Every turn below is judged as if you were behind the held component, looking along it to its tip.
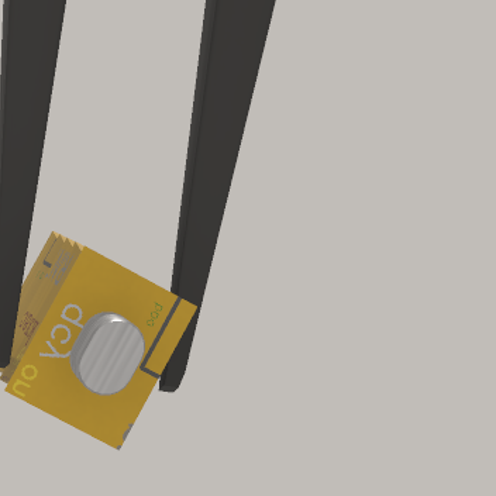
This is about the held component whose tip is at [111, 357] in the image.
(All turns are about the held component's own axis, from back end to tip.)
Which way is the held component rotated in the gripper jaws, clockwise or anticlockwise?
Anticlockwise
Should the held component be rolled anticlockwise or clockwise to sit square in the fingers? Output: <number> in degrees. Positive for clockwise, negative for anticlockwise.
19
